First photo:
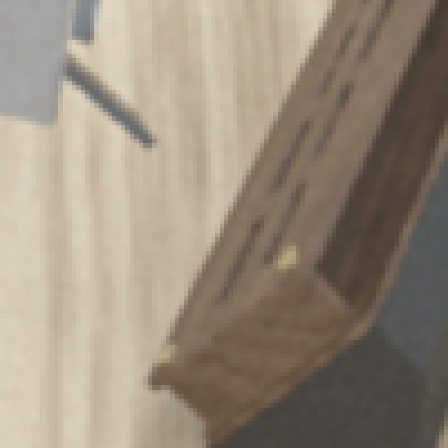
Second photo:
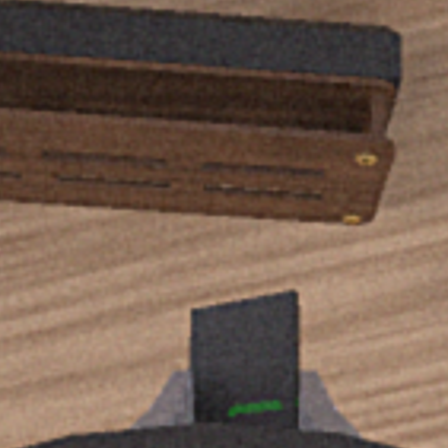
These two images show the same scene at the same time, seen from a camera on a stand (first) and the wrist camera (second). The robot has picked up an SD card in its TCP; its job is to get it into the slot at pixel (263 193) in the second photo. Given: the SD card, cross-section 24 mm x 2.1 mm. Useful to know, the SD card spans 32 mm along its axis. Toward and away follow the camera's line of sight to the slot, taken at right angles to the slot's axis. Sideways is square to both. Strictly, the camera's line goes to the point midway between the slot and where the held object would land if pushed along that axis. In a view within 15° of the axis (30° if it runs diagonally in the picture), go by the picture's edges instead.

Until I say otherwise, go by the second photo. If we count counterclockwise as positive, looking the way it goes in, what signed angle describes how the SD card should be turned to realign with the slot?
-31.2°
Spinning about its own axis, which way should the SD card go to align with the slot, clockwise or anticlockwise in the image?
It should go clockwise.
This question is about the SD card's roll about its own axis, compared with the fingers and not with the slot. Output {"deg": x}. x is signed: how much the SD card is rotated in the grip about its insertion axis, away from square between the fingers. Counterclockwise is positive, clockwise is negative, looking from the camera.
{"deg": 31.2}
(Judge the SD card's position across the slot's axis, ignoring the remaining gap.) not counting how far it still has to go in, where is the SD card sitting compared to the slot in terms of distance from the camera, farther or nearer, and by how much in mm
nearer, 3.9 mm
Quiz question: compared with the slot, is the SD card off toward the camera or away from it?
Toward it
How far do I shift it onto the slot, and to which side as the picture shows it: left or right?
2.2 mm to the right
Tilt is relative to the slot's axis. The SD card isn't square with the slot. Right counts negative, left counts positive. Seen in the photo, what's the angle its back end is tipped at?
-3.8°
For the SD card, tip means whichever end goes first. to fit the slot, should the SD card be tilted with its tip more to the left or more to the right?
right
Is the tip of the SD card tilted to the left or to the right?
The tip is tilted to the left.
